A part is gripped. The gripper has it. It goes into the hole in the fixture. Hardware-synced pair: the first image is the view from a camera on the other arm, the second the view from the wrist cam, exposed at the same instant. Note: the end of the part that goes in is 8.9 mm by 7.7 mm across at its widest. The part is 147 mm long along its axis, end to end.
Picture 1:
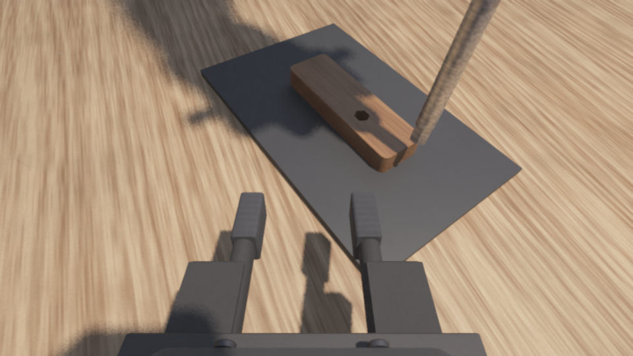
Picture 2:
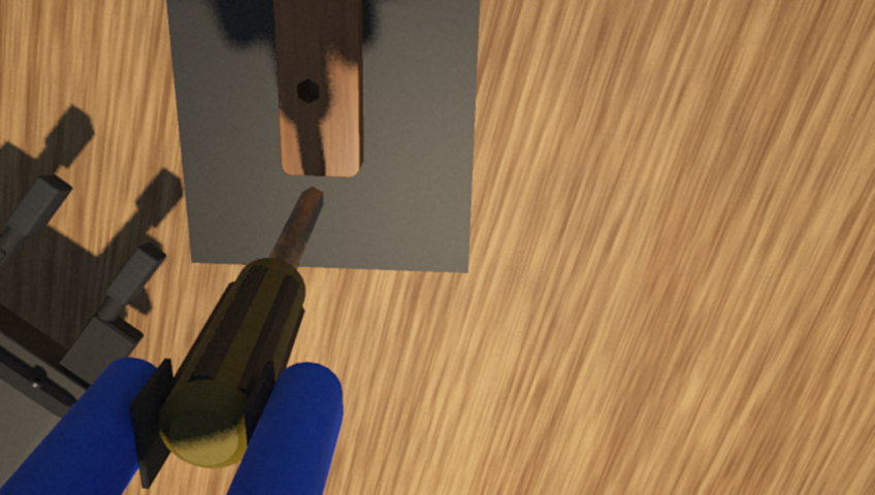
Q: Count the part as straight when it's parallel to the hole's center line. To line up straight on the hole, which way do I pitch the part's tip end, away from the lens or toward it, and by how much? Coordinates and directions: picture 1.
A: Away from the lens, 2°
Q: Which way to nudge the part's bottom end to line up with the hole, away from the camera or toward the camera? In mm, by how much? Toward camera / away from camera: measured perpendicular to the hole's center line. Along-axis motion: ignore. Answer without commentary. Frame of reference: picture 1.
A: Away, 18.1 mm
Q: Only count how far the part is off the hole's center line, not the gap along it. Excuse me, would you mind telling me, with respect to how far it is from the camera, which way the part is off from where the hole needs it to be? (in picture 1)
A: Too near the camera
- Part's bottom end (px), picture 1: [417, 139]
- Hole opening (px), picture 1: [361, 115]
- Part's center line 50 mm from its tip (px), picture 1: [462, 48]
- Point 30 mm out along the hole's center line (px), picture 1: [372, 71]
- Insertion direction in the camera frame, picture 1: [-0.06, 0.58, 0.81]
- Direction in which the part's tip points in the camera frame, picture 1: [-0.10, 0.60, 0.79]
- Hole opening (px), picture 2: [308, 91]
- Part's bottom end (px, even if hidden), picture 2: [313, 197]
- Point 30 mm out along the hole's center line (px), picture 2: [290, 106]
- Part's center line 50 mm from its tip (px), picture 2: [290, 247]
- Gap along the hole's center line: 11.6 mm
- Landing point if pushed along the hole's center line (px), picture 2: [318, 188]
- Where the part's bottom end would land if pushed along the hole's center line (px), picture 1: [410, 154]
